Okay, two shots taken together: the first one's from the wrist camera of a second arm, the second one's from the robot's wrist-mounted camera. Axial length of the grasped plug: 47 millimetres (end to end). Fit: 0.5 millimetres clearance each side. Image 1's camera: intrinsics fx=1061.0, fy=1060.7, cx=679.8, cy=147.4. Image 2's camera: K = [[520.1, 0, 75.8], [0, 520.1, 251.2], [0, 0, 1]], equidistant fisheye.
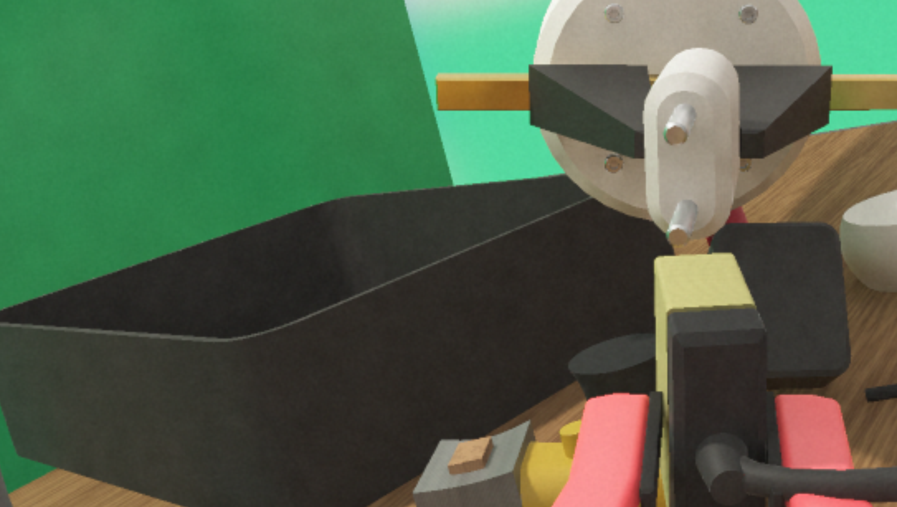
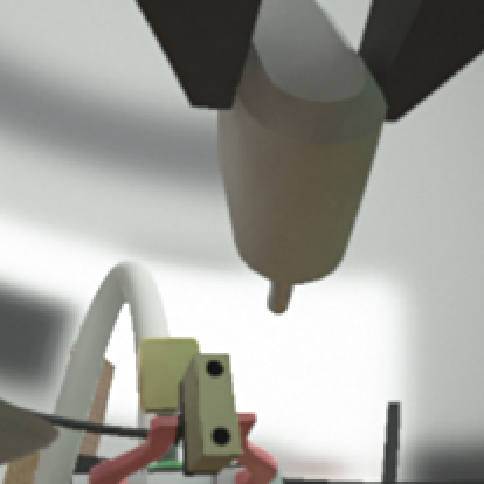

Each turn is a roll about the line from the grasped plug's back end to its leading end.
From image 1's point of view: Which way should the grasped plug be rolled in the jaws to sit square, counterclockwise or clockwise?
Clockwise

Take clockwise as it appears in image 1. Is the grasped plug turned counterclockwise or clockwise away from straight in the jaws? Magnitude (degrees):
Counterclockwise, 2°

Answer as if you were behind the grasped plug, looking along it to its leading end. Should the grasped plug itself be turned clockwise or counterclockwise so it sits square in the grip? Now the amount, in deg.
Counterclockwise, 2°
